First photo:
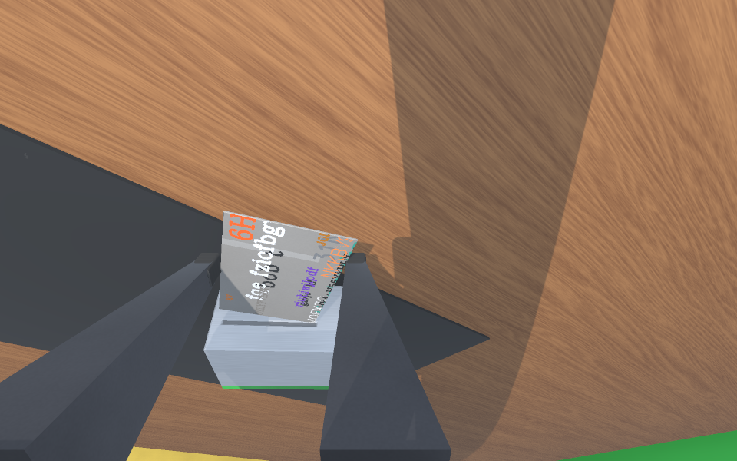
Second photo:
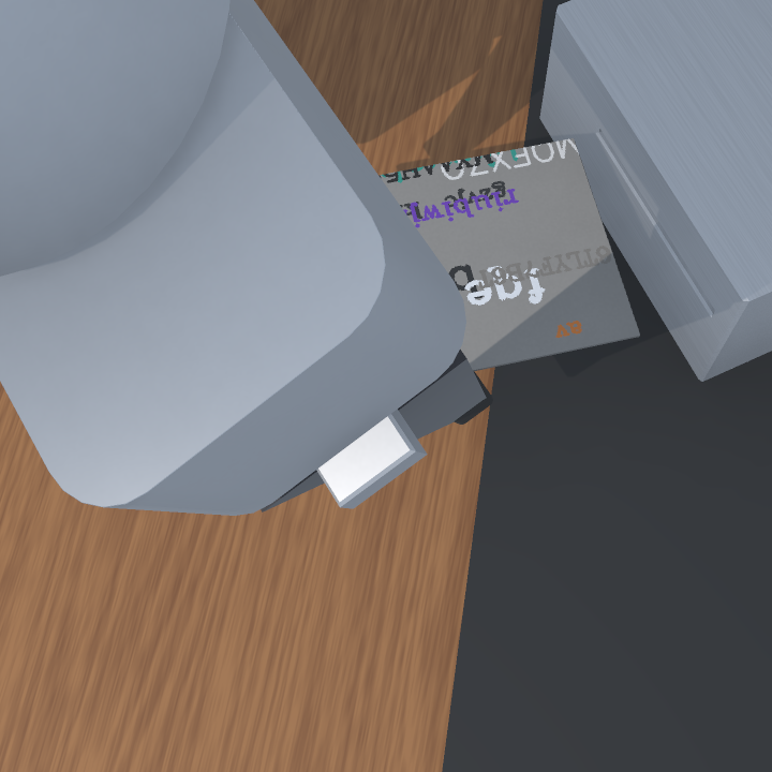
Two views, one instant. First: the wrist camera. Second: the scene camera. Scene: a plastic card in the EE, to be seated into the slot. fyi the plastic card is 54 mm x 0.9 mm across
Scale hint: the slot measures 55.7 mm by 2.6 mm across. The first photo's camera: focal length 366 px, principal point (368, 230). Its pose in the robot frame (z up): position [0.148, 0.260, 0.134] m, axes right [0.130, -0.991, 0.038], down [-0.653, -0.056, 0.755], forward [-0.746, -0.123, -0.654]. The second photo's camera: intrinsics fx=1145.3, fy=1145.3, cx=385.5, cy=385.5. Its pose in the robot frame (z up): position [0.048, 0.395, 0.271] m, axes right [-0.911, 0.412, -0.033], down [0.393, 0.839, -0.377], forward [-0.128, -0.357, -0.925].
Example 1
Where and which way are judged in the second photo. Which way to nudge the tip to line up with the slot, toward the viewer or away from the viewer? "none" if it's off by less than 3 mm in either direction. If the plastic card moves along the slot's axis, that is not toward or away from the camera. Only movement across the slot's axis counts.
none
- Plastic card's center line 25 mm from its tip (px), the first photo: (273, 295)
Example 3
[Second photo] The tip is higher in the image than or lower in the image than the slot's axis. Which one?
Higher
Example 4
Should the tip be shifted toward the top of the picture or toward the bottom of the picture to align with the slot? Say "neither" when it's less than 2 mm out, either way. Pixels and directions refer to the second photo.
neither
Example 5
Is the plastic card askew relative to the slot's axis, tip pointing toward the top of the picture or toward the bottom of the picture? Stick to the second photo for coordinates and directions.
Down
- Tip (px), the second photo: (606, 234)
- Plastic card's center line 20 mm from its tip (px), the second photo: (525, 250)
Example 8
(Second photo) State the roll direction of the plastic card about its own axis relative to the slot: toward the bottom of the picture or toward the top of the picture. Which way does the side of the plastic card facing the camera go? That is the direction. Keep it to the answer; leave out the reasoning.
Down
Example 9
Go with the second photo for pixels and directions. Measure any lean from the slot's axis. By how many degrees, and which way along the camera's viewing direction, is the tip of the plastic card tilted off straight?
2° toward the camera
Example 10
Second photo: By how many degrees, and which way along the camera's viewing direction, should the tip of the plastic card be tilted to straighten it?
2° away from the camera
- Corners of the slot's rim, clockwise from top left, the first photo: (222, 320), (316, 322), (316, 326), (222, 323)
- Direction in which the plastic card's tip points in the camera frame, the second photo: [0.97, -0.20, 0.10]
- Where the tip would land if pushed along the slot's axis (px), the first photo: (269, 326)
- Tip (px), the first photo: (268, 315)
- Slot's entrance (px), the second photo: (652, 217)
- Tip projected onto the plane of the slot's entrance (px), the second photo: (654, 213)
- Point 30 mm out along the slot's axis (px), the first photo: (266, 297)
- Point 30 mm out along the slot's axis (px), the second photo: (541, 265)
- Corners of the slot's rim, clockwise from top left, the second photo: (598, 127), (713, 309), (710, 314), (596, 133)
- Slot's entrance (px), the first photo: (270, 323)
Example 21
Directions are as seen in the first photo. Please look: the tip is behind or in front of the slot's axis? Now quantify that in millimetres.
1.9 mm in front
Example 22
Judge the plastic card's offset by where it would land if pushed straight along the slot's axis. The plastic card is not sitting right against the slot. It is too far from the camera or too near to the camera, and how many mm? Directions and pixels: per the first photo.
Too near to the camera, by 1.9 mm.
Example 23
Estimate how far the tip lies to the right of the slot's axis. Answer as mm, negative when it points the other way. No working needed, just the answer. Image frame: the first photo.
-0.5
